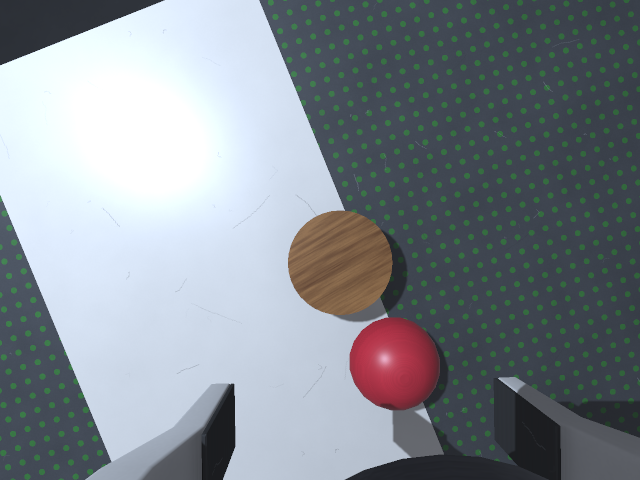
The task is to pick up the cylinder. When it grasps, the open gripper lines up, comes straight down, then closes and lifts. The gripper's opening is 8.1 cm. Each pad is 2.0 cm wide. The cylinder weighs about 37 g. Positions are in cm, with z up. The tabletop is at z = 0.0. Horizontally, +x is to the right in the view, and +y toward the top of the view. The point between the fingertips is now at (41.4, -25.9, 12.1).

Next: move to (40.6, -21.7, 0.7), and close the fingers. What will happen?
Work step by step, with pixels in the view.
Open fingertips: (263, 257) and (391, 255)
Their height above the table: 0.7 cm
Way in: clear.
The fingers overlap it by 1.3 cm from their tips.
Width at the pads: 6.2 cm
Once gripped, the pads press on it head-on.
Weight: about 37 g
Center of mass: (339, 261), 0.3 cm horizontally from the middle of where it's gripped
The pads can hold that.
Answer: It's held firmly, and lifts cleanly.
